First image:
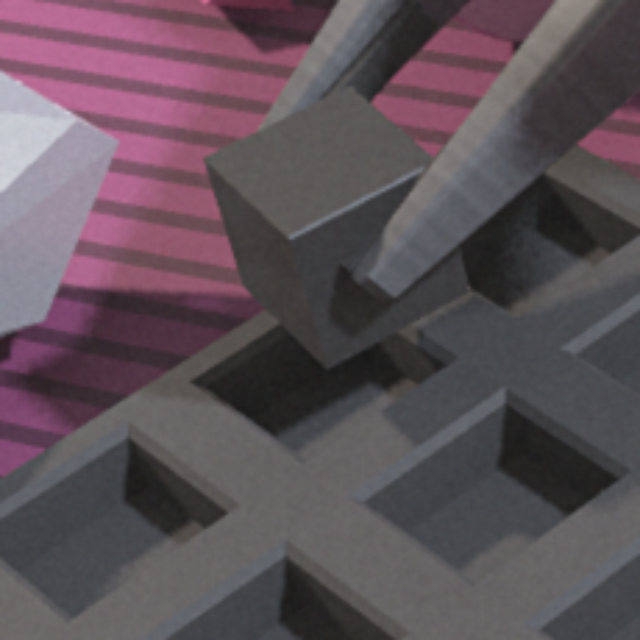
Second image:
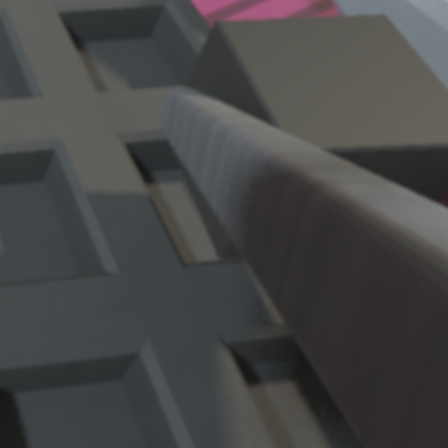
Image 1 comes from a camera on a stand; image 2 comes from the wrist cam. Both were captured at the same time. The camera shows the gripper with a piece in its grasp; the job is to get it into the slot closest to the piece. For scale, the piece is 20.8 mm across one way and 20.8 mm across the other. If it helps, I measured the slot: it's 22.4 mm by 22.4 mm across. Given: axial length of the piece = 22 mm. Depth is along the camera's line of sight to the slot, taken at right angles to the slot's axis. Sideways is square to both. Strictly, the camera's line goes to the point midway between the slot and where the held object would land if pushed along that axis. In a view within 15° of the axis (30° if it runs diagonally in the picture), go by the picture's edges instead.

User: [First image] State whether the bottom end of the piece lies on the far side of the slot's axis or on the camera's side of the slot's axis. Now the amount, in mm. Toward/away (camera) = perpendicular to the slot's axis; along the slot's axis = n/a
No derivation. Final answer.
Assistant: Far side, 1.6 mm

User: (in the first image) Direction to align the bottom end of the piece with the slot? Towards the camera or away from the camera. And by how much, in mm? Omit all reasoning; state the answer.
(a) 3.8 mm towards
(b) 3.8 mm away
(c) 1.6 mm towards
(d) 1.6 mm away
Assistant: c

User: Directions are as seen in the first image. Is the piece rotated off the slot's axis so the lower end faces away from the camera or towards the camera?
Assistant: Away

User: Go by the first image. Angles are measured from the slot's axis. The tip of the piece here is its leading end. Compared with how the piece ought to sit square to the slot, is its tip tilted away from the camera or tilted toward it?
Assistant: Away from the camera

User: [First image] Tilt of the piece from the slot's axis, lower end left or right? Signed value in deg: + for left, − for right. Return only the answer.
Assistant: 2.0

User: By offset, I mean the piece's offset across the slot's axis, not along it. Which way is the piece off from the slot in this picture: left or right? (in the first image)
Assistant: right

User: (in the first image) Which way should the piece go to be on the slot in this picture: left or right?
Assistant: left

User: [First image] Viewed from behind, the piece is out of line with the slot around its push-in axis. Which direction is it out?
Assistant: Clockwise
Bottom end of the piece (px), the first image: (356, 291)
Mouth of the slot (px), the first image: (323, 369)
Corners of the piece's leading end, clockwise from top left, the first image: (243, 288), (383, 215), (470, 293), (328, 371)
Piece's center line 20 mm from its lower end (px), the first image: (323, 169)
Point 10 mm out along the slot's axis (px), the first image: (303, 310)
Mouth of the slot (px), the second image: (224, 187)
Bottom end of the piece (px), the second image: (266, 189)
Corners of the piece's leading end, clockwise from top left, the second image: (164, 133), (307, 127), (384, 254), (217, 260)
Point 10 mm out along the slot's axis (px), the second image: (252, 145)
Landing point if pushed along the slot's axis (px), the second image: (237, 227)
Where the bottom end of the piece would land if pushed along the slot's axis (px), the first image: (374, 345)
